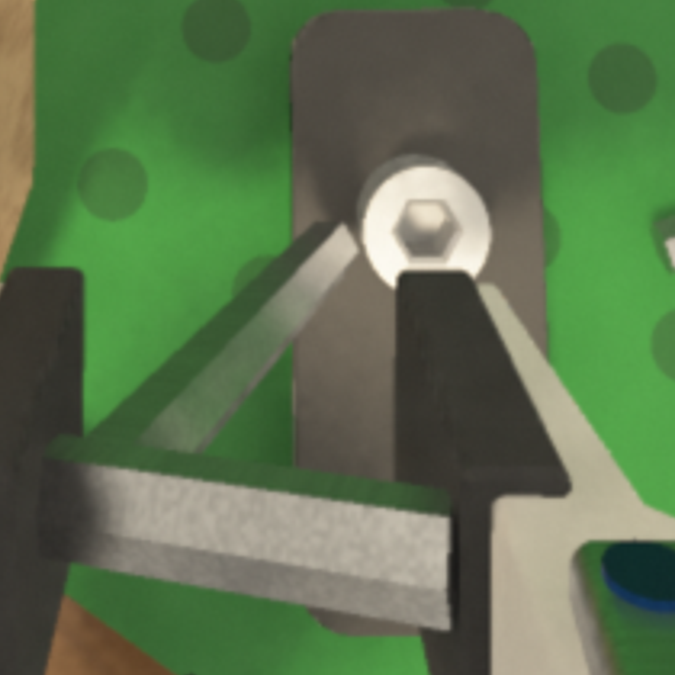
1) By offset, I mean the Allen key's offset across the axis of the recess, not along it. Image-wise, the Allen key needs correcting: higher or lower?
Higher
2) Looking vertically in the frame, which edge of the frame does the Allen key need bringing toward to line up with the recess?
The top edge
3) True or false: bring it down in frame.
False
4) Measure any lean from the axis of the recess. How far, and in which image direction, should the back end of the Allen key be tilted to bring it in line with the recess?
18° to the right
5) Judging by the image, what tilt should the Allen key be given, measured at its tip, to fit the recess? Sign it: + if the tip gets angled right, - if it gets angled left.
-18°
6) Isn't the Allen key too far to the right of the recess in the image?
No
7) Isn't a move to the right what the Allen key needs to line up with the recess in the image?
Yes
